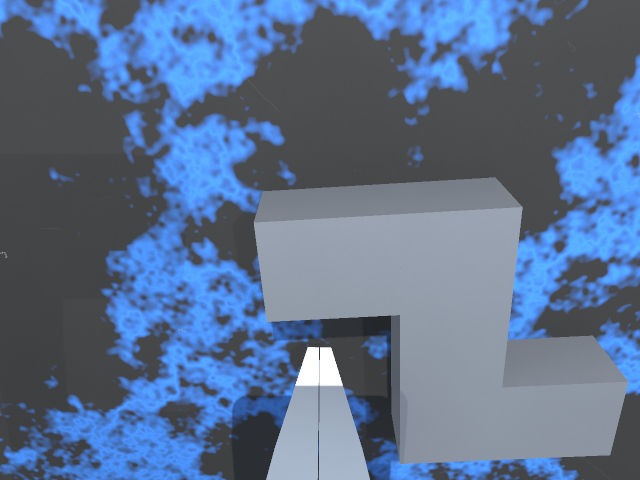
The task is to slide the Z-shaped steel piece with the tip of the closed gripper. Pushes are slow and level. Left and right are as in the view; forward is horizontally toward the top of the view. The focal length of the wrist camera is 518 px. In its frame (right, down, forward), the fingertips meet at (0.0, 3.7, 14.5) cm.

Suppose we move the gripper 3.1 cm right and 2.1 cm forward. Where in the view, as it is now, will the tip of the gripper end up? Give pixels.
(437, 308)

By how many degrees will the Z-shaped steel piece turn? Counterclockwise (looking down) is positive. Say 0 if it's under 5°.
0

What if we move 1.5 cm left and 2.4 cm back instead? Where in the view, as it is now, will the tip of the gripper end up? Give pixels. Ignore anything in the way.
(269, 434)

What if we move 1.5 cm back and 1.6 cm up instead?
(318, 456)
